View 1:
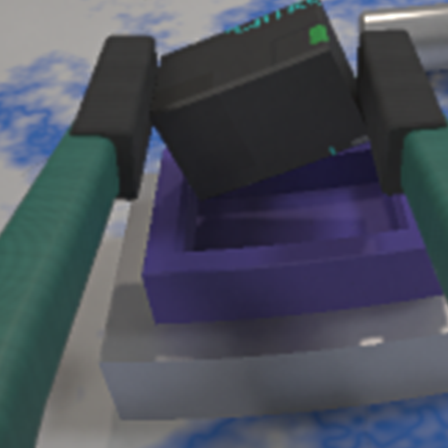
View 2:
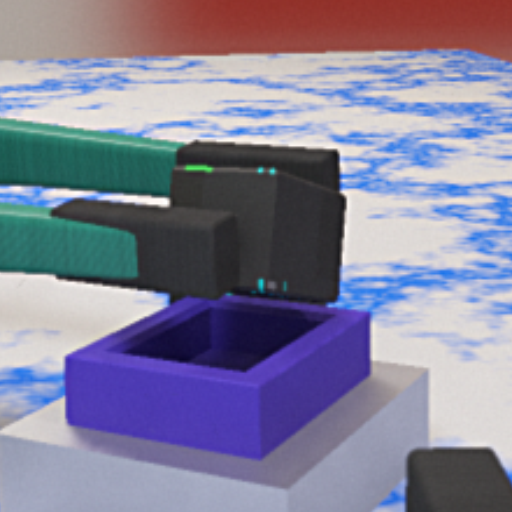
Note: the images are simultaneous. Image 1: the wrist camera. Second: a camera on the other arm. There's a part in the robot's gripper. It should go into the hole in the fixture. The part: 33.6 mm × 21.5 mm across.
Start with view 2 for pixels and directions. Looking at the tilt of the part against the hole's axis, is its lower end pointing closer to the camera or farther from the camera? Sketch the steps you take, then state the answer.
If it were straight, the part would be seen about 75° from end-on
It's seen about 92° from end-on
Its rear end leans 92 - 75 = 17° farther from the camera, so its lower end points closer to the camera
Answer: closer
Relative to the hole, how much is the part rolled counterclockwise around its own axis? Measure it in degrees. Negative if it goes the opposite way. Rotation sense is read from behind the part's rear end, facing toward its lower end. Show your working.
Across its lower end, its midline runs from (206, 290) to (301, 298)
Matched to the hole, that would run from (206, 290) to (301, 298)
So it's rolled about 0°
Answer: 0
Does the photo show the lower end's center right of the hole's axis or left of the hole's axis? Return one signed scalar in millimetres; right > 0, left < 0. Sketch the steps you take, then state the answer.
Lower end at (252, 294), hole at (224, 332)
Gap along the axis ≈ 8.2 mm
Pushed straight in, it lands at (253, 336)
Its miss has a component of 28.5 px right
Scale that way ≈ 5.22 px/mm
Offset = 28.5 / 5.22 = 5.5 mm
Answer: 5.5
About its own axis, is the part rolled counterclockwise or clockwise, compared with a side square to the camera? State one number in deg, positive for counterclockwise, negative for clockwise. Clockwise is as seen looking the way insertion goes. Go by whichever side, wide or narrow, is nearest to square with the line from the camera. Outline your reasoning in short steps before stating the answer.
Across its lower end, its midline runs from (206, 290) to (301, 298)
Square to the camera, that would run from (200, 289) to (305, 299)
So it's rolled about 26° clockwise
Answer: -26
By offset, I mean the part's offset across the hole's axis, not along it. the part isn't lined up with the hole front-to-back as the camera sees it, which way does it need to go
back, away from the camera
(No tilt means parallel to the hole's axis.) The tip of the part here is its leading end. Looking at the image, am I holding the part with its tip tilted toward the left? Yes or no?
Yes
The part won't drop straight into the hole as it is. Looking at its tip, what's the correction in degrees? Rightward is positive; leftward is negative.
+6°
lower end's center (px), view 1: (283, 140)
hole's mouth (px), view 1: (287, 193)
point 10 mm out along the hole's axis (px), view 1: (282, 152)
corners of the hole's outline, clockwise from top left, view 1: (190, 163), (378, 142), (400, 224), (181, 247)
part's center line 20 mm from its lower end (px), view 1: (240, 59)
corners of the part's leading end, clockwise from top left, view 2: (165, 284), (264, 292), (333, 303), (242, 295)
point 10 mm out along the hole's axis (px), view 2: (223, 281)
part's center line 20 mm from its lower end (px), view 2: (262, 189)
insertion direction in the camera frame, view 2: [0.02, 0.99, 0.14]
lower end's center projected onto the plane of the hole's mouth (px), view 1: (287, 174)
